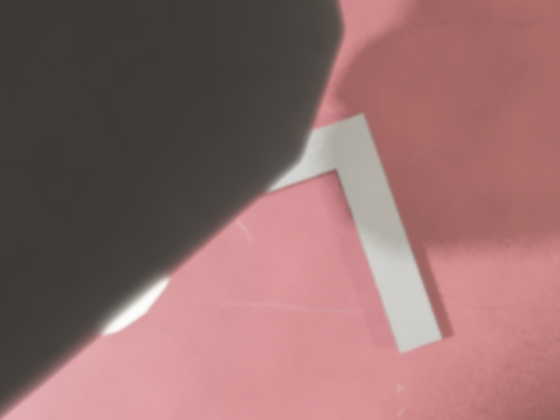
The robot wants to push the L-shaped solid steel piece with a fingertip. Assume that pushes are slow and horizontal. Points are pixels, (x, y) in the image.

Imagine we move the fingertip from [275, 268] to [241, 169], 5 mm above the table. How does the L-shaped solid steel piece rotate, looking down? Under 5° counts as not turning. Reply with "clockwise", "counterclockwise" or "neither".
clockwise
